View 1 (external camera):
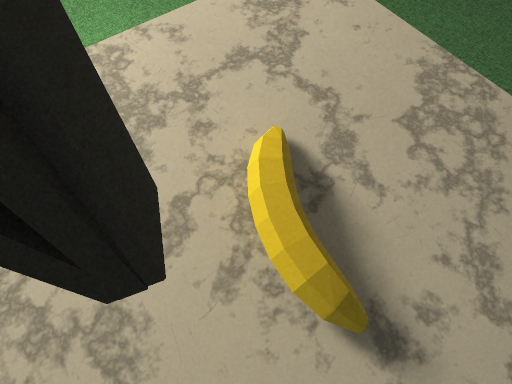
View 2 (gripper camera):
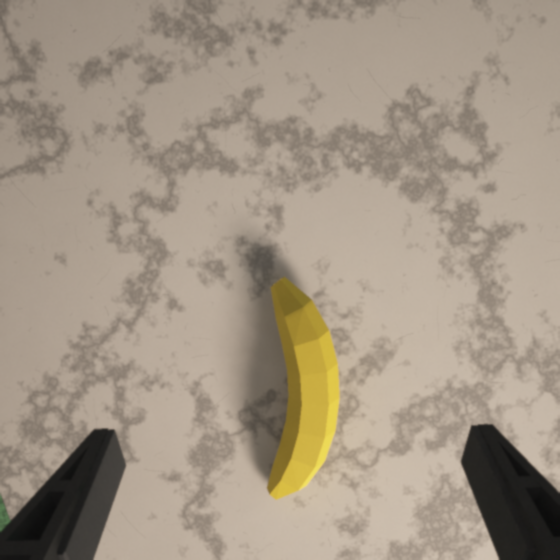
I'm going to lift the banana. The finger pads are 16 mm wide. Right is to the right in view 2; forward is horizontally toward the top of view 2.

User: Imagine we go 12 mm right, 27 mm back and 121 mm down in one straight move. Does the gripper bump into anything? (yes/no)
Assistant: no
